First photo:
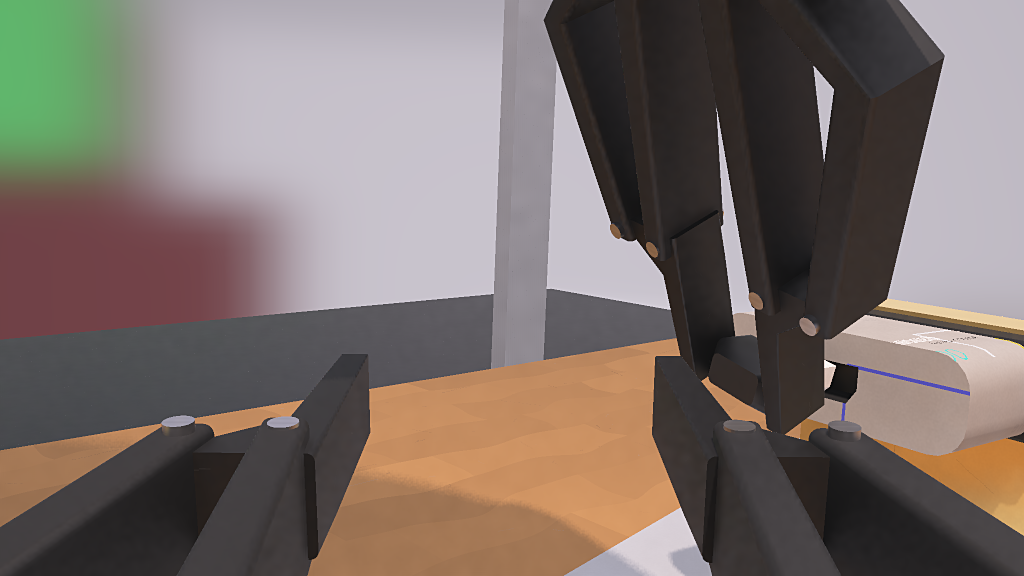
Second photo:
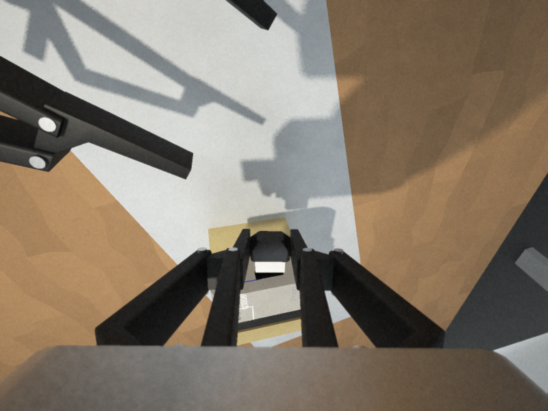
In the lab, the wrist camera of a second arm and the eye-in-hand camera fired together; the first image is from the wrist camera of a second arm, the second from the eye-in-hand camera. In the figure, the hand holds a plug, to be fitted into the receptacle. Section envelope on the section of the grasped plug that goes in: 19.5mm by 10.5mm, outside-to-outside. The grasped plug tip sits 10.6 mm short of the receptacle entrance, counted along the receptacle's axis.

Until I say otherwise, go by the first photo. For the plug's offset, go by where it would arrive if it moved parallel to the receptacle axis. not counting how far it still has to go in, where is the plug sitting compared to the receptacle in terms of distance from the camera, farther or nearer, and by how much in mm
nearer, 1.2 mm

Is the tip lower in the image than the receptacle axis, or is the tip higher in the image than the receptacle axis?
Higher

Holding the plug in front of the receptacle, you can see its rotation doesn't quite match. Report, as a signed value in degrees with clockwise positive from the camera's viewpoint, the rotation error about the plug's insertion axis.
+13 degrees

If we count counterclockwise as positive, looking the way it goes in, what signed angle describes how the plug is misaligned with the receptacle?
-13°
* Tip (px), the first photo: [803, 368]
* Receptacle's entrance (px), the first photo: [826, 379]
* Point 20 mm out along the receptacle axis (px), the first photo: [781, 386]
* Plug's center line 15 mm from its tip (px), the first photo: [768, 373]
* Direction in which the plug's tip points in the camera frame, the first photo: [0.82, -0.04, 0.57]
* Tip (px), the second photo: [270, 266]
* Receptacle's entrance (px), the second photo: [268, 270]
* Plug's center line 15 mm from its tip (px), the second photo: [270, 251]
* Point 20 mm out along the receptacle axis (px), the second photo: [268, 252]
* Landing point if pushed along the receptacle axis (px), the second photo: [270, 275]
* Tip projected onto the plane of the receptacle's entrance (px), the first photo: [827, 364]

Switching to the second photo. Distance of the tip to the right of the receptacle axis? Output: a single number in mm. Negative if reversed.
1.2
